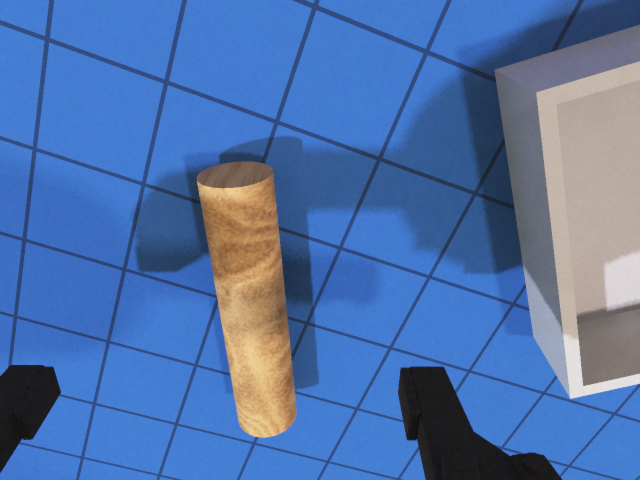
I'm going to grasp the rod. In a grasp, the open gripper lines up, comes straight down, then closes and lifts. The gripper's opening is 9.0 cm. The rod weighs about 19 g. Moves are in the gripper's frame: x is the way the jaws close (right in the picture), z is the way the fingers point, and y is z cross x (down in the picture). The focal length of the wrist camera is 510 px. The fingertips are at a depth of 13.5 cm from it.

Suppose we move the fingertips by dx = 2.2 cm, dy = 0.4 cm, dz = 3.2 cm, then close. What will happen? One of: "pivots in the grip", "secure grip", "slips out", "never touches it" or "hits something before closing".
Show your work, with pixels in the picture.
Open fingertips: [174, 317] and [451, 318]
Their height above the table: 0.8 cm
Way in: clear.
The fingers overlap it by 1.3 cm from their tips.
Width at the pads: 2.1 cm
Once gripped, the pads press on it about 5° from head-on.
Weight: about 19 g
Center of mass: [253, 309], 0.5 cm horizontally from the middle of where it's gripped
The pads can hold that.
Answer: secure grip

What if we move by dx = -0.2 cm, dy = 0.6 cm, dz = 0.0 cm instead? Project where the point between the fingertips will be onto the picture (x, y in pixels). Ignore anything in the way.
[223, 397]

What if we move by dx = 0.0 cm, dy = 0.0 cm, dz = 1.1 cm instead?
[234, 353]
